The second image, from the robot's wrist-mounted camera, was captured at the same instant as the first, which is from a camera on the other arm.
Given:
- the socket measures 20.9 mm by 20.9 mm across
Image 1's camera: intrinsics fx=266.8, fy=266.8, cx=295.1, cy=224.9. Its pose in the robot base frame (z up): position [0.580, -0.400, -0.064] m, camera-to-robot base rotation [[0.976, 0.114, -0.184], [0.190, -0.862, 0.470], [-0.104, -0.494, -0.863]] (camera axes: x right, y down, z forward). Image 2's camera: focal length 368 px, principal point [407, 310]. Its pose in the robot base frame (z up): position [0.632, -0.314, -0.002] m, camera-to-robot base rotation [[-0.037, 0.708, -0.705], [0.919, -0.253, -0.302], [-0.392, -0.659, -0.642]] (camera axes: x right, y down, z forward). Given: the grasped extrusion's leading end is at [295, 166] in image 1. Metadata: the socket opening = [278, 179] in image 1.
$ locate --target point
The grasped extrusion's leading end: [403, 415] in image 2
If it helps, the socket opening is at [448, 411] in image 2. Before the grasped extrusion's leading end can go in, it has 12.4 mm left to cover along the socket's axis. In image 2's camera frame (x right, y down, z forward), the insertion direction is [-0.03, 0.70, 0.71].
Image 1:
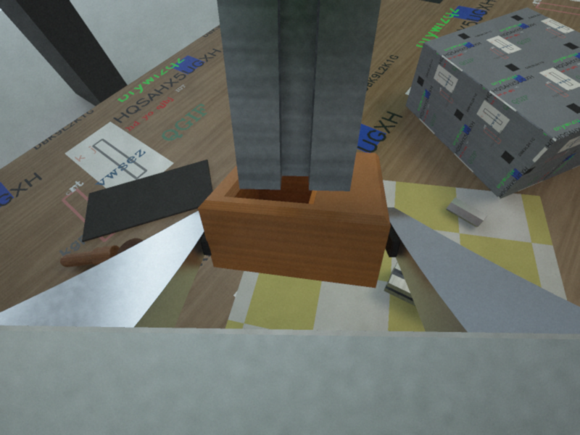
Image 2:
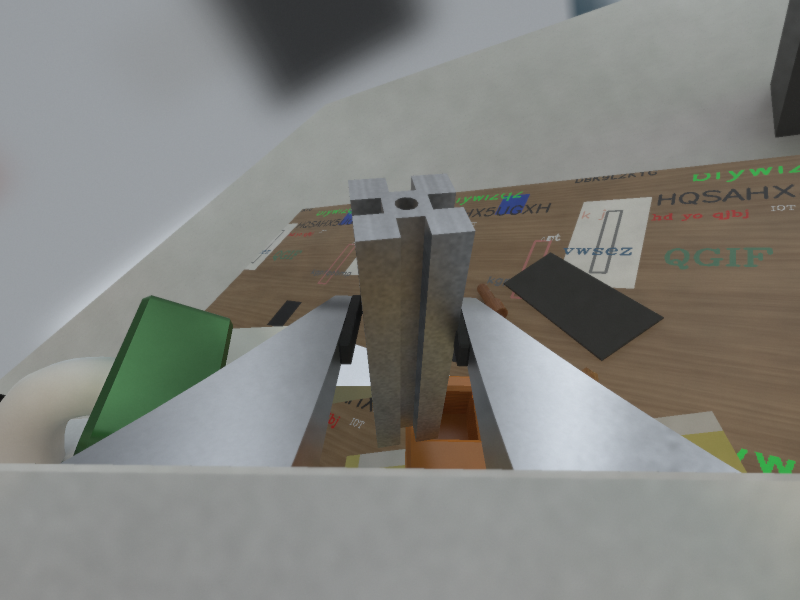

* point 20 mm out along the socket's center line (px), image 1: [274, 107]
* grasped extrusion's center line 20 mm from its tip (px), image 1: [297, 54]
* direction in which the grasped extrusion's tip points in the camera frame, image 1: [-0.02, 0.80, 0.60]
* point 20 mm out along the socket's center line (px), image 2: [455, 382]
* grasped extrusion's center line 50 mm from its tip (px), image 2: [404, 320]
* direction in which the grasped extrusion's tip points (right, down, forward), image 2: [-0.02, 0.68, 0.74]
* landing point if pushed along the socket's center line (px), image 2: [402, 432]
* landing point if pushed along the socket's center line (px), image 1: [296, 215]
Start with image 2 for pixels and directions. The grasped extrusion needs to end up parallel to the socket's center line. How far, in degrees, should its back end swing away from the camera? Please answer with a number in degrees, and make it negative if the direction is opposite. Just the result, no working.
2
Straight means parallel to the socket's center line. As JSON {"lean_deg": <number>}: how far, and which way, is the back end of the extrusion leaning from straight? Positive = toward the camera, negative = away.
{"lean_deg": 2}
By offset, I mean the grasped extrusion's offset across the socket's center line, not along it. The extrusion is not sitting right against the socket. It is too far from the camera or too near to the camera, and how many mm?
Too near to the camera, by 11 mm.
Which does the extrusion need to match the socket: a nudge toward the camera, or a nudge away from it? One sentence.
It needs a nudge away from the camera.
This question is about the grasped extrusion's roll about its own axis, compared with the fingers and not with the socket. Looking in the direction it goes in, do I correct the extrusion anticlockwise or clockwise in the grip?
clockwise
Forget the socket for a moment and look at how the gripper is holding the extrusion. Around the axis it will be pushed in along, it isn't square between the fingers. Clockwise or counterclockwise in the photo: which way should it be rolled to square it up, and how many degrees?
clockwise, 10 degrees
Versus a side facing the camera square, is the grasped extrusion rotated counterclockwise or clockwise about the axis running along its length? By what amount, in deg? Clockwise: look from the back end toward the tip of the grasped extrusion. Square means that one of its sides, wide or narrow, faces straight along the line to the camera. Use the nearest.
counterclockwise, 10°
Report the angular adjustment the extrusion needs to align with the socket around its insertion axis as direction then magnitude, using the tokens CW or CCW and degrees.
CW 10
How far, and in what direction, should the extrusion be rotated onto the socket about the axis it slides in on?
10 degrees clockwise
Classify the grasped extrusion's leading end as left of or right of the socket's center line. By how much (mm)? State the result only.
left, 16 mm
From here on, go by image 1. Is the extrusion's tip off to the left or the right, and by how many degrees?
The left, 2°
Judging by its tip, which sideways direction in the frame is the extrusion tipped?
Left
